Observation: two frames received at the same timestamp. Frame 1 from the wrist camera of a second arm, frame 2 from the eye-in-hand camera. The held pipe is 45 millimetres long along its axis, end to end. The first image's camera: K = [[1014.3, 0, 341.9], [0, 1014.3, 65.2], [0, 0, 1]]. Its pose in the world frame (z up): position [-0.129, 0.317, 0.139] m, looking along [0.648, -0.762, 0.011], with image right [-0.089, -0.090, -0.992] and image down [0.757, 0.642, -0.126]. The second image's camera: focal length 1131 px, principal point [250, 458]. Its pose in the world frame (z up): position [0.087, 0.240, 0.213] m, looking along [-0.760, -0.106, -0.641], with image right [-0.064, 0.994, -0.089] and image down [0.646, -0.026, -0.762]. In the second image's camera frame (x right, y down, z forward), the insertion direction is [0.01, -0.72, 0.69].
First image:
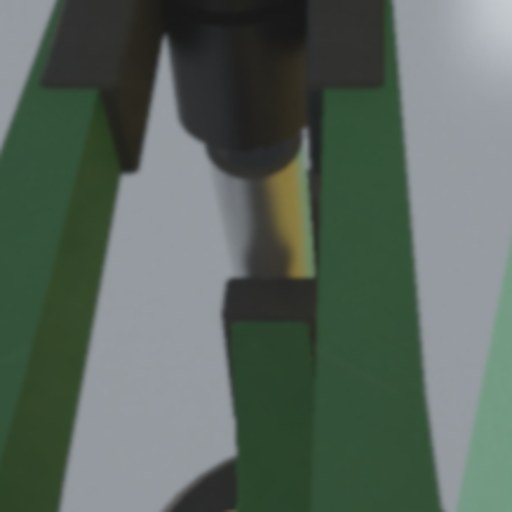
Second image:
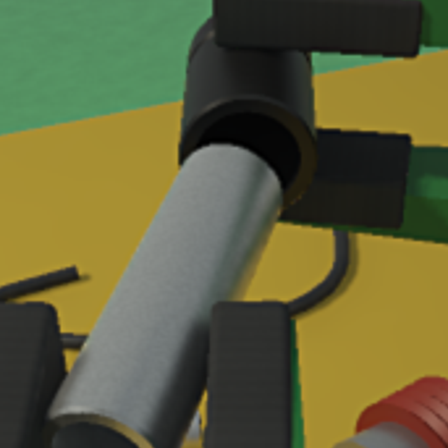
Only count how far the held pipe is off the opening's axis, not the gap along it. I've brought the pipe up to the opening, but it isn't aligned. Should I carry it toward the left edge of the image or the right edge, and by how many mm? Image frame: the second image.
The right edge, 2 mm

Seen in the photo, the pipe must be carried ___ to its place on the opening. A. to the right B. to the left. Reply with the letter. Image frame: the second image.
A

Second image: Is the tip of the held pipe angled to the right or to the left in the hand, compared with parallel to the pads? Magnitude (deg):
14 degrees right

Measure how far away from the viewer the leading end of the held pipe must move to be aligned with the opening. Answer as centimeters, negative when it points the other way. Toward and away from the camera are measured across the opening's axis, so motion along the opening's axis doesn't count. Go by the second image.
0.0

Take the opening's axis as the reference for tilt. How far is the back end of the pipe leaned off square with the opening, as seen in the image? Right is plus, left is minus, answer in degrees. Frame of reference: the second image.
-14°

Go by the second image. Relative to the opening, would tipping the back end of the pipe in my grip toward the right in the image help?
Yes

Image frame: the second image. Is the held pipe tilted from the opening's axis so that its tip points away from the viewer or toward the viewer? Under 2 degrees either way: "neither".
neither
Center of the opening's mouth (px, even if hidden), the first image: [247, 106]
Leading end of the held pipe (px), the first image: [253, 137]
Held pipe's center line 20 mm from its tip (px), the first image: [265, 215]
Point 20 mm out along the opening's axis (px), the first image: [257, 219]
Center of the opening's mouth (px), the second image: [247, 160]
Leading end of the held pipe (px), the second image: [230, 193]
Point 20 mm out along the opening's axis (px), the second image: [245, 257]
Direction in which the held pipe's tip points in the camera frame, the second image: [0.25, -0.70, 0.67]
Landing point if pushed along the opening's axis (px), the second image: [231, 162]
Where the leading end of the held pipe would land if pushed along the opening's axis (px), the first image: [250, 96]
